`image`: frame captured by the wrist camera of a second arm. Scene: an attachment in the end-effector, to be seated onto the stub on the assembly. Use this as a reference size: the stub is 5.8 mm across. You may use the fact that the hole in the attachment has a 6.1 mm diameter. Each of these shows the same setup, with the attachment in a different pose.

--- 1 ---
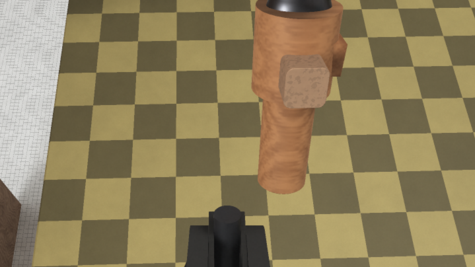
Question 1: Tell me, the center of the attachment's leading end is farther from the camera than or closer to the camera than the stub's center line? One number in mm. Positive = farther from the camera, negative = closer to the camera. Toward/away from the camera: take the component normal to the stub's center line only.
13
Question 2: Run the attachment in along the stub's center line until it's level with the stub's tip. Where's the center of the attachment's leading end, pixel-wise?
(281, 181)
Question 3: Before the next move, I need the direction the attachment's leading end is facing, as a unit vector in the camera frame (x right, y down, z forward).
[-0.01, 0.80, 0.60]

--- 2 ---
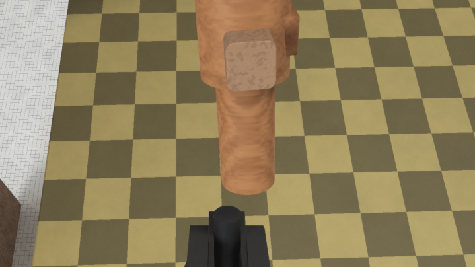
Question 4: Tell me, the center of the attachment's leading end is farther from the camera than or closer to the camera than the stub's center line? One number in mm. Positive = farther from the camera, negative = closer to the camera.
2
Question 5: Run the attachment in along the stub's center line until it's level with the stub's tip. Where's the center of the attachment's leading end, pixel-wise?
(246, 208)
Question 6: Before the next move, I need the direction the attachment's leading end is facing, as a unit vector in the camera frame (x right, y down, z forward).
[0.06, 0.82, 0.56]

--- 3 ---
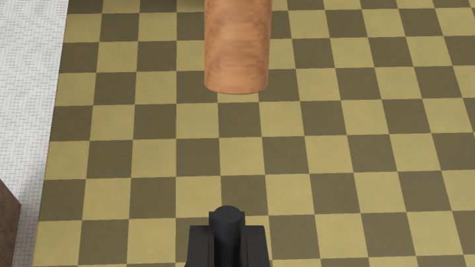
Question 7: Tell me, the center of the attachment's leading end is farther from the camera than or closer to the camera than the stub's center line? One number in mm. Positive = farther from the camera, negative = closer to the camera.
-1
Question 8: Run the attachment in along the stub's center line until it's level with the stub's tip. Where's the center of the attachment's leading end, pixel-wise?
(232, 217)
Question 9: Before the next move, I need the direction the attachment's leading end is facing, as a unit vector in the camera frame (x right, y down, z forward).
[-0.01, 0.88, 0.48]

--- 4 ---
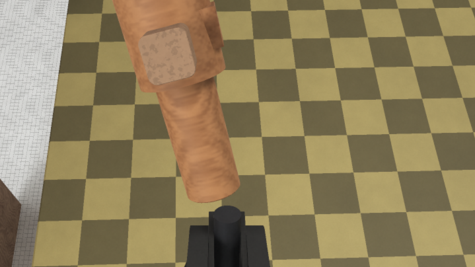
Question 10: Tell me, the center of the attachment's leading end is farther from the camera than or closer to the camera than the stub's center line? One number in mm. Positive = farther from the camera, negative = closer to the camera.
-2
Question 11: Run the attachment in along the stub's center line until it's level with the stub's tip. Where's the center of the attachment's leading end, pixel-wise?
(214, 219)
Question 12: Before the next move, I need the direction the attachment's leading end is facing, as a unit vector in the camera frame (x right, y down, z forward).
[0.24, 0.88, 0.41]

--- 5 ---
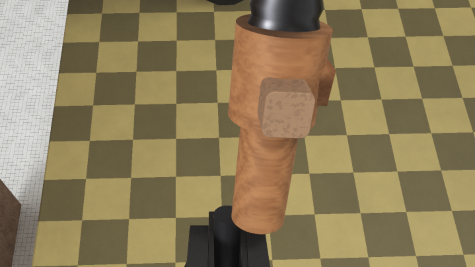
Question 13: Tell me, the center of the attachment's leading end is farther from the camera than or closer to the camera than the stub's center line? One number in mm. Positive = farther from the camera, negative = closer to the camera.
-2
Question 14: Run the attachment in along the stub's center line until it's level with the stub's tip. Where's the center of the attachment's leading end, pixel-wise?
(257, 221)
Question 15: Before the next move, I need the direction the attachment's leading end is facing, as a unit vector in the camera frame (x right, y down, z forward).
[-0.07, 0.84, 0.54]

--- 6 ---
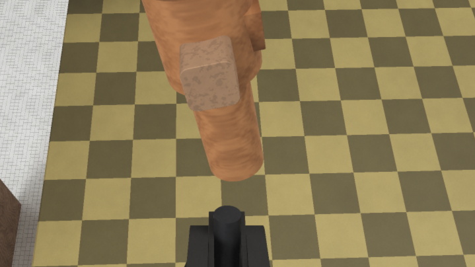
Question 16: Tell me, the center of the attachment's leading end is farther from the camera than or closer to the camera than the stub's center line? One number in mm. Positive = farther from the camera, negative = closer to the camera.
2
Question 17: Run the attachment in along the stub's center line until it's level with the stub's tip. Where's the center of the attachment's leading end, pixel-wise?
(235, 209)
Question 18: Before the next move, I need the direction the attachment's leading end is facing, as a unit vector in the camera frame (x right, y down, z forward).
[0.19, 0.64, 0.75]

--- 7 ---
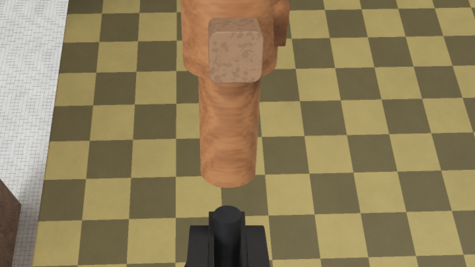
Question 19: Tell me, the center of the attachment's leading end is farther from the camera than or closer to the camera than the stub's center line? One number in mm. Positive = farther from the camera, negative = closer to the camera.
0
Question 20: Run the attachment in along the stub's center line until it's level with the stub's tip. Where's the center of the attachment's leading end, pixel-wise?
(227, 214)
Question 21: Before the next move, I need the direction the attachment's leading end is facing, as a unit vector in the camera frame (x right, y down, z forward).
[0.00, 0.80, 0.61]
